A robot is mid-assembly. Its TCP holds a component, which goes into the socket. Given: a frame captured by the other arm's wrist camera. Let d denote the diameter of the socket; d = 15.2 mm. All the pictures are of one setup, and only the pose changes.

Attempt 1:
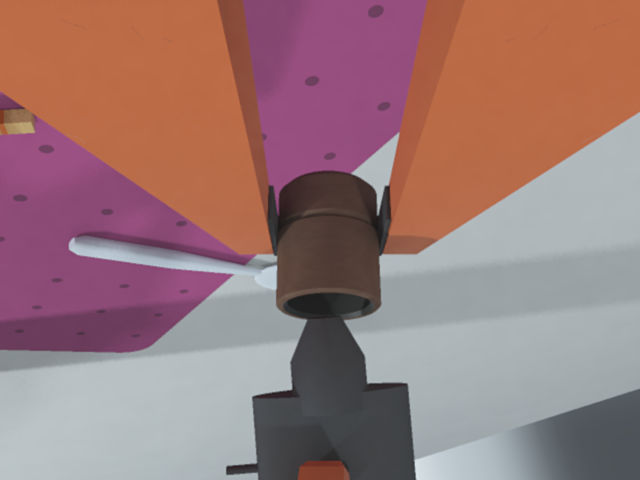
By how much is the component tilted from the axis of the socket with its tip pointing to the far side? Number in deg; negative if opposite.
-20

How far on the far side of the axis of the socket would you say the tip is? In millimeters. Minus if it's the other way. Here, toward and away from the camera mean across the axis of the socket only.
-2.8

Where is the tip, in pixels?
[324, 317]

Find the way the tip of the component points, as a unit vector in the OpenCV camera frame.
[-0.08, -1.00, 0.05]

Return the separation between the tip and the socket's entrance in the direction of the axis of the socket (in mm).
2.7

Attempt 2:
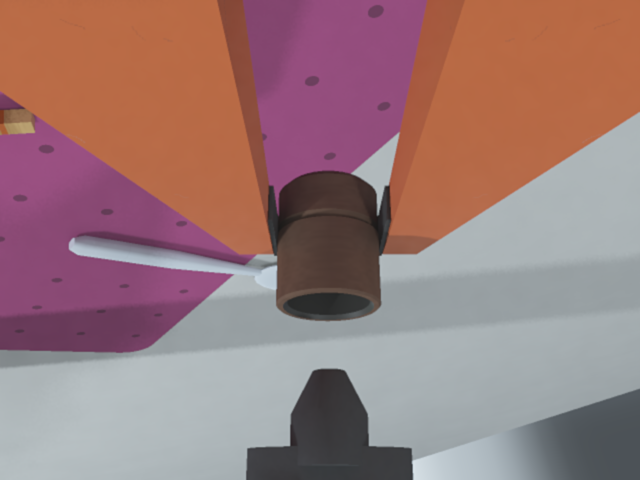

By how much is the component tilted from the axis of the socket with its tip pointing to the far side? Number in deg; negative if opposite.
0

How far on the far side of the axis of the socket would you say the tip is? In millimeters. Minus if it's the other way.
0.0

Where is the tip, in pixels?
[329, 371]

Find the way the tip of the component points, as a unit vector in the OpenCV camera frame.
[0.00, -0.92, 0.39]

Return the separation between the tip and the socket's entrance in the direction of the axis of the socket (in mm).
11.9
